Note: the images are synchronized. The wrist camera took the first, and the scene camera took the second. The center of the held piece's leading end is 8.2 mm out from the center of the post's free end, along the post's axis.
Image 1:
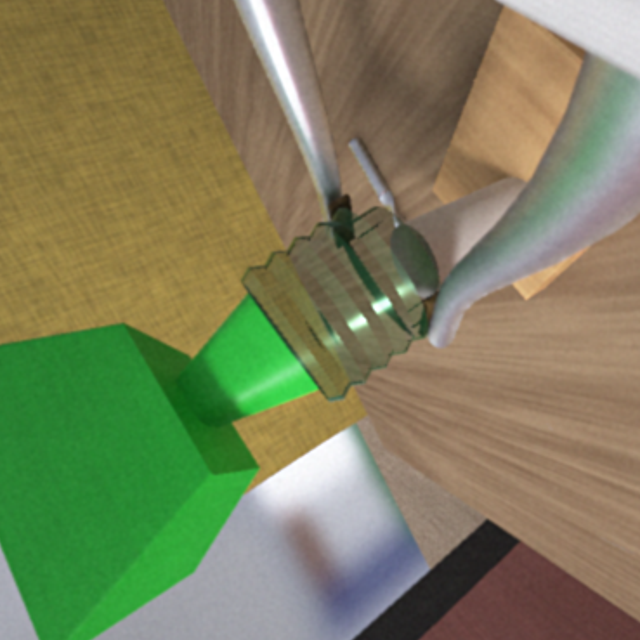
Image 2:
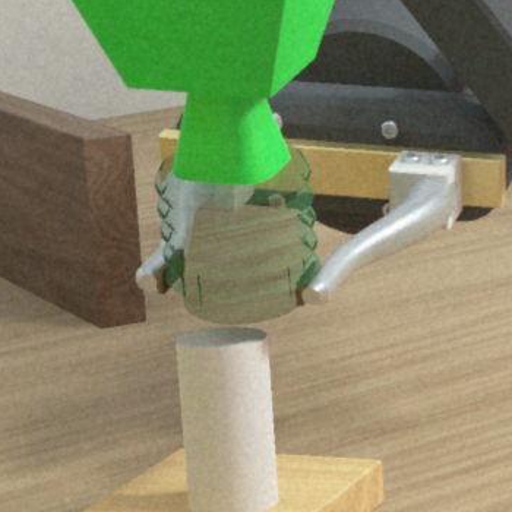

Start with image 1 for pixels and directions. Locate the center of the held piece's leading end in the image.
(404, 260)

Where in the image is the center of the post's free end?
(413, 262)

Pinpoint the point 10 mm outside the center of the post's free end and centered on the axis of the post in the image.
(385, 275)

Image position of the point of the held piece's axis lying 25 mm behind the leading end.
(326, 314)

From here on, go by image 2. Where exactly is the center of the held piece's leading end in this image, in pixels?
(246, 297)

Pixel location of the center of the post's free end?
(221, 337)

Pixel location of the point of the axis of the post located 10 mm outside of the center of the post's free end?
(218, 299)

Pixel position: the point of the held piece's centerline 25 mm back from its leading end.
(236, 208)

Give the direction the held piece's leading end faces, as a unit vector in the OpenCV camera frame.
[0.05, 0.89, 0.46]

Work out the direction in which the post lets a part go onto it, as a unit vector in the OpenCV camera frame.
[0.04, 0.97, 0.25]

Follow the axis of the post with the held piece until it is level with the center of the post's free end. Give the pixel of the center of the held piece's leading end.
(248, 328)

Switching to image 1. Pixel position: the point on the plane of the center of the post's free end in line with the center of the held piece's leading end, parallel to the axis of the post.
(428, 249)

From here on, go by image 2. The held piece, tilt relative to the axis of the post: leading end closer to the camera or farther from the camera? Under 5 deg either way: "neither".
farther

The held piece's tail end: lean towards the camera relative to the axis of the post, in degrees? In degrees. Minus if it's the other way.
12

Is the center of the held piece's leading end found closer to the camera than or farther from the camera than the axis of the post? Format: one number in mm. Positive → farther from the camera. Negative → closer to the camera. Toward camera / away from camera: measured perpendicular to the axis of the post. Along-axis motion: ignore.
8

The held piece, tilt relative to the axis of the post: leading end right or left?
right

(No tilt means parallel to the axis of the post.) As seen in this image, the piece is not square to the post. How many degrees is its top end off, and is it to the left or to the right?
2 degrees, to the left

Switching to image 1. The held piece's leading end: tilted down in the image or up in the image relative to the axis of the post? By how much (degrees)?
8 deg up

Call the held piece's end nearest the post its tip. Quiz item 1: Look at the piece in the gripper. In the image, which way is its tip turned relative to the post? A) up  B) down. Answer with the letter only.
A
